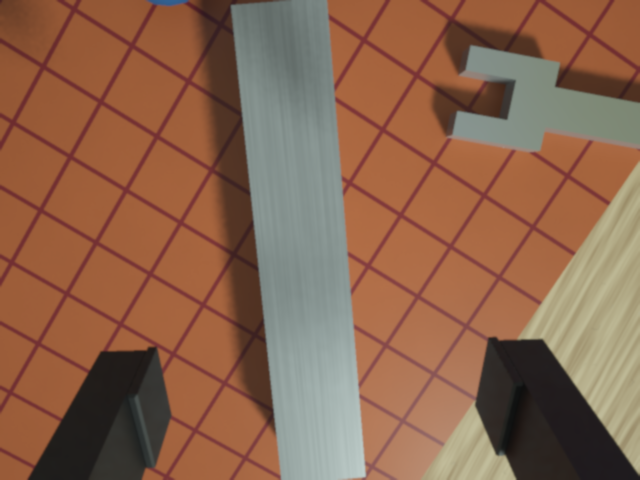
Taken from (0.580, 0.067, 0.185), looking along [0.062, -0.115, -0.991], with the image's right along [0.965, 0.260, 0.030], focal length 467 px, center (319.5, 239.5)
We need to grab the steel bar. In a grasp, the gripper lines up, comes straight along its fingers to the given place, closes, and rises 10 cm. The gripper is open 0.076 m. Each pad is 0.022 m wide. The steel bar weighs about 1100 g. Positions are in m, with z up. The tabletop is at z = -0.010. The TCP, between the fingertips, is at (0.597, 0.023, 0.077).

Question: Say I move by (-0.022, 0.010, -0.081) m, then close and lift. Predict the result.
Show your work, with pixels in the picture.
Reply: Open fingertips: (177, 261) and (364, 257)
Their height above the table: 0.006 m
Way in: clear.
The fingers overlap it by 0.024 m from their tips.
Width at the pads: 0.033 m
Once gripped, the pads press on it head-on.
Weight: about 1100 g
Center of mass: (303, 252)
The pads can hold that.
Answer: It's held firmly, and lifts cleanly.

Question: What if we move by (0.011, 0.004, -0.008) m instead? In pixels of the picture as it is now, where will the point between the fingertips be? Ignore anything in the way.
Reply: (367, 360)

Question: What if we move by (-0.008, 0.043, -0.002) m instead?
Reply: (339, 192)

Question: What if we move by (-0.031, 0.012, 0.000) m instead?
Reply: (208, 296)

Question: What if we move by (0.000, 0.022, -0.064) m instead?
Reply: (333, 249)

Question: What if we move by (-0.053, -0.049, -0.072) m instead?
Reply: (156, 384)

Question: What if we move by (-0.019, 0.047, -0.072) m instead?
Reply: (301, 171)

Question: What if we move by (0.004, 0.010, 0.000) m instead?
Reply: (350, 339)
